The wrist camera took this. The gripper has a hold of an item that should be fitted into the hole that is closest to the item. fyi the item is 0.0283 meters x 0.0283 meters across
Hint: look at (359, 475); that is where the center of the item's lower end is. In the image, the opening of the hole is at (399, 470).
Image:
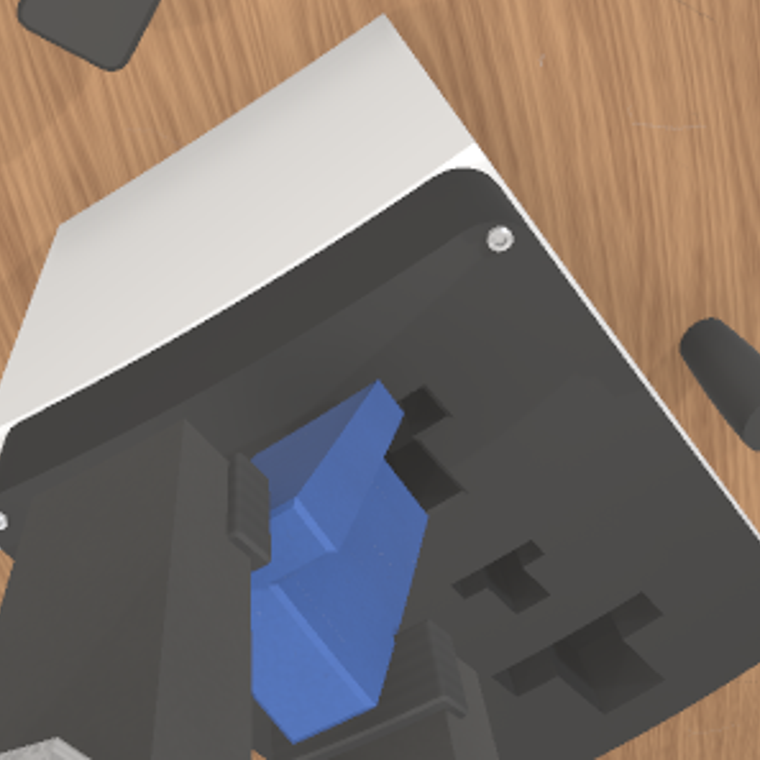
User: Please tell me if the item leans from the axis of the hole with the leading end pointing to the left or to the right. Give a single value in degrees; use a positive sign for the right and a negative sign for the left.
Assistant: 10
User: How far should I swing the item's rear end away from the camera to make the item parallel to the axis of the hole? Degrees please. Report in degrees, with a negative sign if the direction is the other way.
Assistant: 26
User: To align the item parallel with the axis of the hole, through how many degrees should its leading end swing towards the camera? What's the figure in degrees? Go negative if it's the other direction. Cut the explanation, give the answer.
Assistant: 26
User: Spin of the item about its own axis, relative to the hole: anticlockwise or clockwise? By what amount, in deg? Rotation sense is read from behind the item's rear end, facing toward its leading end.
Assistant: anticlockwise, 2°
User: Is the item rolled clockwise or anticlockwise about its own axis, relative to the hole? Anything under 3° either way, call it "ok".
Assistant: ok
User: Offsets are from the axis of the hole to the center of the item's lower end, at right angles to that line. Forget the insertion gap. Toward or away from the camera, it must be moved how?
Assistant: Away from the camera
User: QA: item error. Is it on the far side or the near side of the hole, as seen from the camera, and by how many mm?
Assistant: Near side, 11 mm
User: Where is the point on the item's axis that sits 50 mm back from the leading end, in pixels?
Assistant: (311, 563)
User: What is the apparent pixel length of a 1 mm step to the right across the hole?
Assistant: 5.0
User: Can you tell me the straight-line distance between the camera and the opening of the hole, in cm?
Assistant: 21.9 cm
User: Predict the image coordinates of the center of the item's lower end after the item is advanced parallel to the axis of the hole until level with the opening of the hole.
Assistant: (352, 439)
